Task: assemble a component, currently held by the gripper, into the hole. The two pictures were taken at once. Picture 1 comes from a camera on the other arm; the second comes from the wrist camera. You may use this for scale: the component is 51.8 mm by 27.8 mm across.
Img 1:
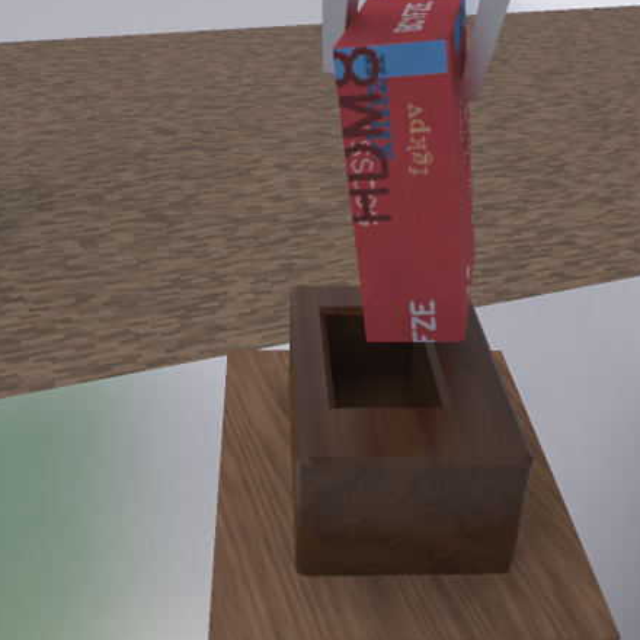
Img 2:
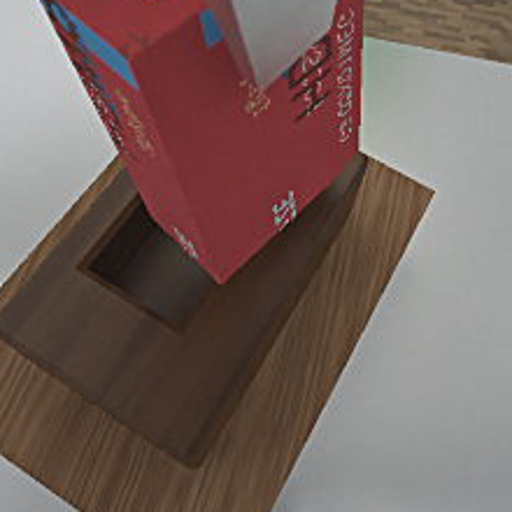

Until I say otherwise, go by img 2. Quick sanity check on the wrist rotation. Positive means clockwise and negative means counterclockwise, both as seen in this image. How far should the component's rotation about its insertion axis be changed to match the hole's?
-14.3°

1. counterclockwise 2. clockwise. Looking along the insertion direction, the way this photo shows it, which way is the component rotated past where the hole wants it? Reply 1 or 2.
2

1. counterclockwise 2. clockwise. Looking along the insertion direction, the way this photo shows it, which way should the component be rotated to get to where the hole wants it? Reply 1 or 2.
1

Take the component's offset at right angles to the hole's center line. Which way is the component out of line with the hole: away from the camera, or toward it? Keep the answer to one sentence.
It is out of line away from the camera.

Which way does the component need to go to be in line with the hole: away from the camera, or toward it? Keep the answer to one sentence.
It needs to go toward the camera.

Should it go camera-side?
Yes.

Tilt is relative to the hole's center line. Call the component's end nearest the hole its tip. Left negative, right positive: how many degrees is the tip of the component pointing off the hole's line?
7.5°

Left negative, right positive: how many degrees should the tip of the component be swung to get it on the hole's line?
-7.5°

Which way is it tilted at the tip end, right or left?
right

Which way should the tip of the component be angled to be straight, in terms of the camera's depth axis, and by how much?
Away from the camera, 5.7°

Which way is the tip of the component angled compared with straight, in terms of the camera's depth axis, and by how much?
Toward the camera, 5.7°

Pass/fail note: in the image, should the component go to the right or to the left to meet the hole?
To the left

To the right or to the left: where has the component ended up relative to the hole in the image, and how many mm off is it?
To the right, 19 mm
